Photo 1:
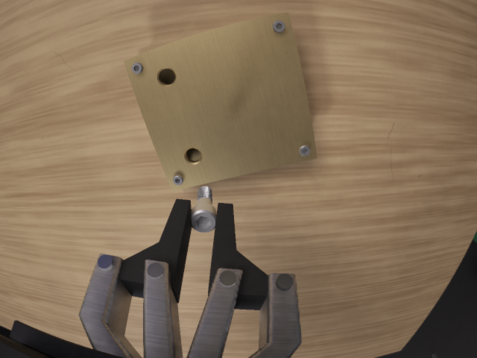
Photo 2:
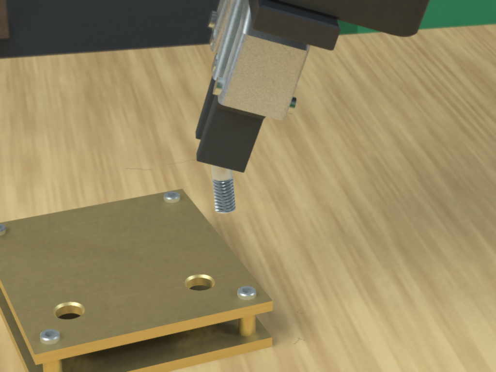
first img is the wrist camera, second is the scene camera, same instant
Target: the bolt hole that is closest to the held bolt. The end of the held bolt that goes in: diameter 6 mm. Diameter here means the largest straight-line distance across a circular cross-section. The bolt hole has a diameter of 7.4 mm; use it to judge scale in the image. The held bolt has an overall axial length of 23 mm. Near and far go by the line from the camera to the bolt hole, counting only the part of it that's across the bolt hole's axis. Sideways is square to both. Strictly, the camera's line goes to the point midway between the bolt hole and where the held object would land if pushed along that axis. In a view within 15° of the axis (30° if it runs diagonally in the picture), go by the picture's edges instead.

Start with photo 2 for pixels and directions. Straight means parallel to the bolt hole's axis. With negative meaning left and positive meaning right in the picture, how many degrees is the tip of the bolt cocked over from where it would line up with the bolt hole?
4°
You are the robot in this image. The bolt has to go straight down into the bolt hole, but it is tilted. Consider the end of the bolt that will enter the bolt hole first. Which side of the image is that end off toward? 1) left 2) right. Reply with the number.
2
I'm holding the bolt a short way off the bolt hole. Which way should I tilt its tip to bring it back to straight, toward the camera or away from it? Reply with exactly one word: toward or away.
away
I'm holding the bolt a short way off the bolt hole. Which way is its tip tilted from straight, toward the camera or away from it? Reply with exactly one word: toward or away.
toward
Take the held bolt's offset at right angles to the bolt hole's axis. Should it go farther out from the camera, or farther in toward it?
Farther in toward the camera, 9 mm.
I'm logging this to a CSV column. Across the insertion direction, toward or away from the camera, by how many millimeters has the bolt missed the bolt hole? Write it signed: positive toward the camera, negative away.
-9
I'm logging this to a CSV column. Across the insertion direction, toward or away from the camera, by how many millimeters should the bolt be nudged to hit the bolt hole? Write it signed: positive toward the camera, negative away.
9
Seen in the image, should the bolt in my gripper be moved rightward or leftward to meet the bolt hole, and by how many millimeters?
Leftward, 7 mm
